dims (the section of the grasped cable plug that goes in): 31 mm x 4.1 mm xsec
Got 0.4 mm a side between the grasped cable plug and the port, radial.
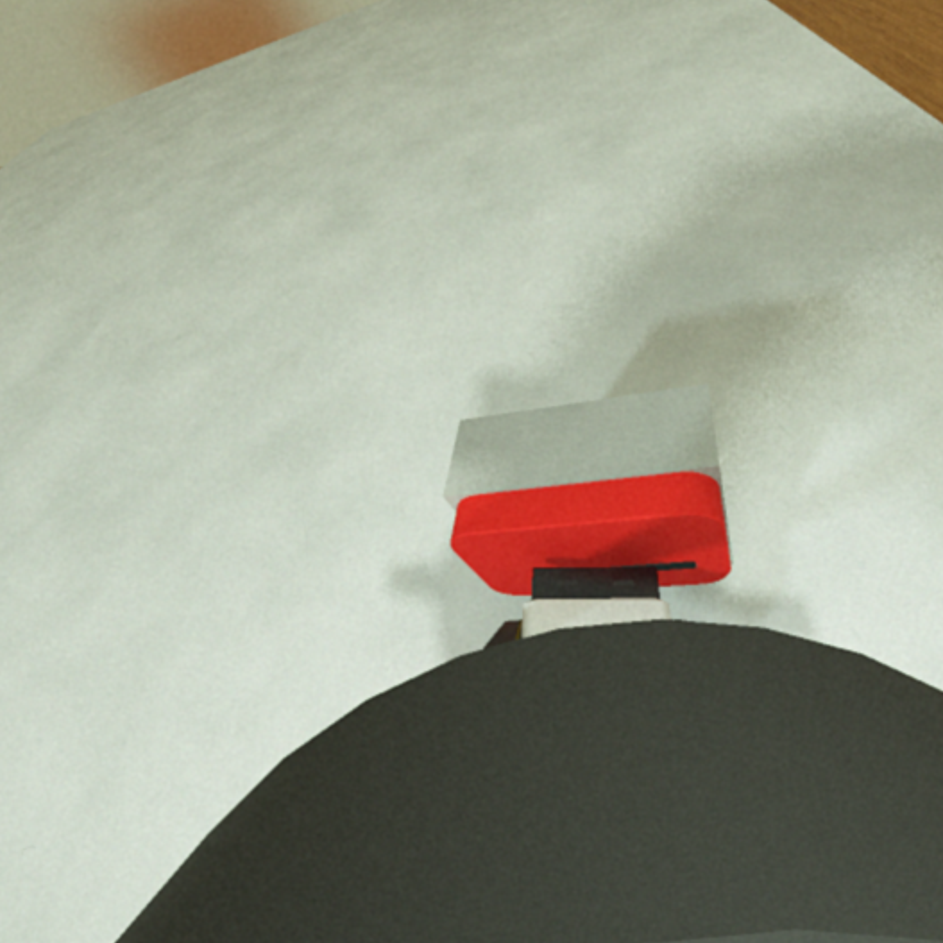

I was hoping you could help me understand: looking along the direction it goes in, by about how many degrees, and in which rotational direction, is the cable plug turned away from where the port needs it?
16° clockwise

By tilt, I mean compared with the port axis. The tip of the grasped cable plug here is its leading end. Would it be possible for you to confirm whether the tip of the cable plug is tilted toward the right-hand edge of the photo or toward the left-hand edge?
It is tilted toward the left-hand edge.

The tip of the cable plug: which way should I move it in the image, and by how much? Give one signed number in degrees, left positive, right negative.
-3°

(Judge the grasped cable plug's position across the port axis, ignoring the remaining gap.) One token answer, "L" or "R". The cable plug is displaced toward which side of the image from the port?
L

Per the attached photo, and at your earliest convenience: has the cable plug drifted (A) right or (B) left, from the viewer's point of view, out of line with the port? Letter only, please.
B

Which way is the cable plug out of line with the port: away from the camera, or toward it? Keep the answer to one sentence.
It is out of line toward the camera.

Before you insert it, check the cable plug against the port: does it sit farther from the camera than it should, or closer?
Closer

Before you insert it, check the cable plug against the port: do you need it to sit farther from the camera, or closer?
Farther

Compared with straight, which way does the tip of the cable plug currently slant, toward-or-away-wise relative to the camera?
Toward the camera

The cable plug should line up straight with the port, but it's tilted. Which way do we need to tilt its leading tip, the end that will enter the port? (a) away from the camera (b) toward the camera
a

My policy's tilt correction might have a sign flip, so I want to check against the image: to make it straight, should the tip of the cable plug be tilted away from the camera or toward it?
The tip should be tilted away from the camera.
